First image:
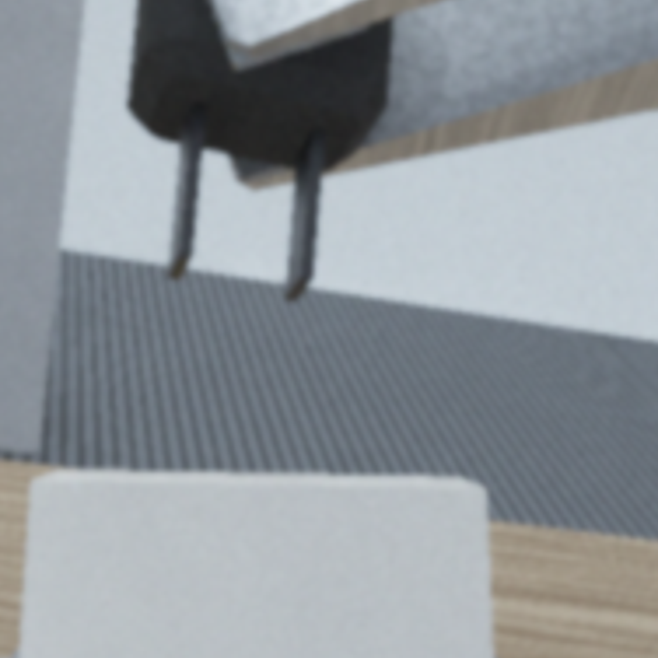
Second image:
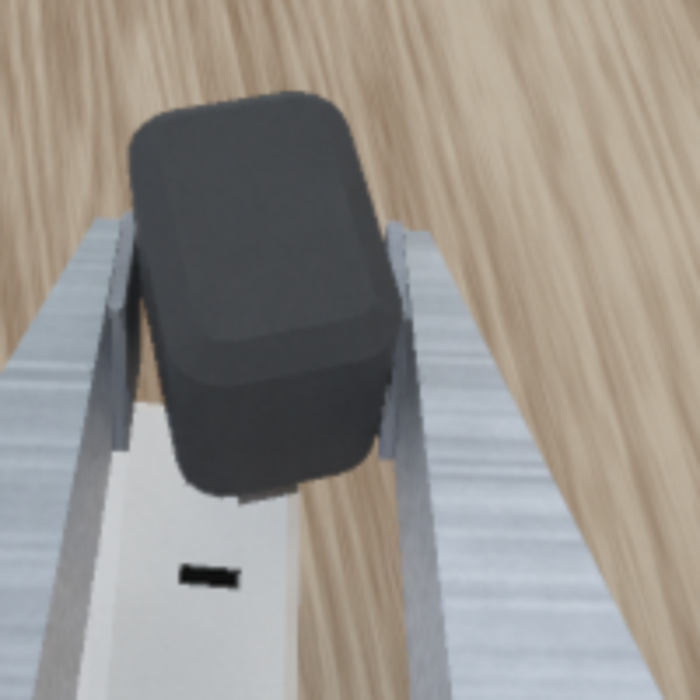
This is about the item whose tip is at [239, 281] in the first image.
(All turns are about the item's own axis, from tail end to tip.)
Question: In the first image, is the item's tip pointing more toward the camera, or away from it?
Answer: toward
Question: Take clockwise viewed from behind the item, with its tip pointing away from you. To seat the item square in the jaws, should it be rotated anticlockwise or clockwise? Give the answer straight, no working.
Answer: clockwise
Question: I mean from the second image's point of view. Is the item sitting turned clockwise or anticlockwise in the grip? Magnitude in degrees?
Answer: anticlockwise, 14°
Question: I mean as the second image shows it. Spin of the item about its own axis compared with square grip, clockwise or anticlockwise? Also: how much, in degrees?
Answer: anticlockwise, 14°
